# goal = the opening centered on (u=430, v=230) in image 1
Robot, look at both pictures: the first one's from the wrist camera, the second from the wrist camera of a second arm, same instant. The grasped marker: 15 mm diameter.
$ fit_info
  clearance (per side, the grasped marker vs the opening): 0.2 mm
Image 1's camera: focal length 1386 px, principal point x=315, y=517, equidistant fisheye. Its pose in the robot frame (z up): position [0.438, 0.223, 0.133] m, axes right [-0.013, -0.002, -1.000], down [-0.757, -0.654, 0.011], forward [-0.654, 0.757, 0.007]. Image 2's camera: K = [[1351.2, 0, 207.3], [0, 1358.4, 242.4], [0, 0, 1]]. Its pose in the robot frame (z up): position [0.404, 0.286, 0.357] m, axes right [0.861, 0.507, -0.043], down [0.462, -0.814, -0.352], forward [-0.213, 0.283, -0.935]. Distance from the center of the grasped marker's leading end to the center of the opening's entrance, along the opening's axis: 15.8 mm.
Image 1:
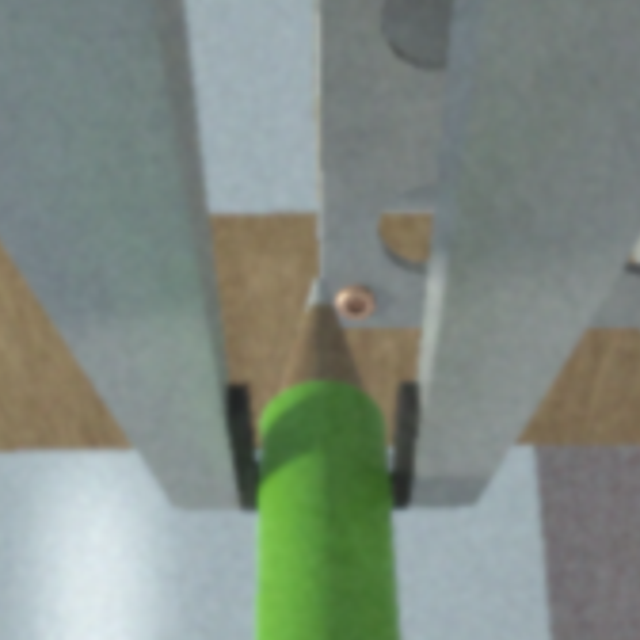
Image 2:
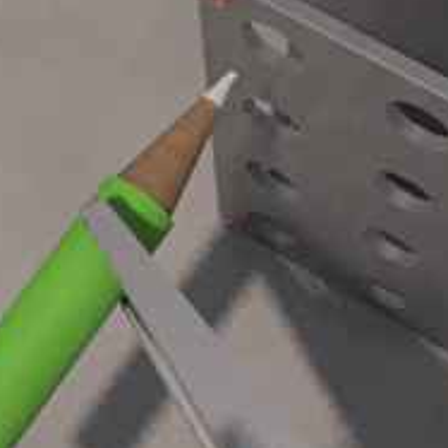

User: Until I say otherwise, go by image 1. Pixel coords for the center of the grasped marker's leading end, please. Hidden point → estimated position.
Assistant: x=320, y=283
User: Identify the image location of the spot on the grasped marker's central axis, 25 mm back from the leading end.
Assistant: x=322, y=399
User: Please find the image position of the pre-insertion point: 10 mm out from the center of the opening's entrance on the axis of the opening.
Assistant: x=435, y=267
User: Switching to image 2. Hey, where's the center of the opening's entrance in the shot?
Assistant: x=272, y=48
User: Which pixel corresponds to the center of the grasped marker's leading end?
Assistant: x=233, y=73
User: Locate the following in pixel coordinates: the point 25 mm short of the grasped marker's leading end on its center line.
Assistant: x=157, y=178
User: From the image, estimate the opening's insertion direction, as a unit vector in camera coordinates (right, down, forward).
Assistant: [0.54, -0.80, 0.28]
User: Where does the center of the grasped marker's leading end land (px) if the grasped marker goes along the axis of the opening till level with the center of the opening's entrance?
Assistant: x=278, y=9
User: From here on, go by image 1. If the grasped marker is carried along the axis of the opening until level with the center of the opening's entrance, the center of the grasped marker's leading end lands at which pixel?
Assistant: x=319, y=224
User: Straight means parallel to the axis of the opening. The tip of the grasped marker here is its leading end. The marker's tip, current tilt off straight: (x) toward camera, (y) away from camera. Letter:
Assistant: x
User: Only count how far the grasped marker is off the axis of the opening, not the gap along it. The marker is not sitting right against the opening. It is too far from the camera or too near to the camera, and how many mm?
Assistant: Too near to the camera, by 2.4 mm.
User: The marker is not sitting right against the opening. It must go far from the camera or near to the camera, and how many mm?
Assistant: Far from the camera, by 2.4 mm.
